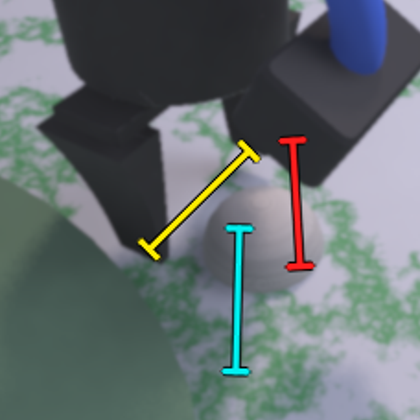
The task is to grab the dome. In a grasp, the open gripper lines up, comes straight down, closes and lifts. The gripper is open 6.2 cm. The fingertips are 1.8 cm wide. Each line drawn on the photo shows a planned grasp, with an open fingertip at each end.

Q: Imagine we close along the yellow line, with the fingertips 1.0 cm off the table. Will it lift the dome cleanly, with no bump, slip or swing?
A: No
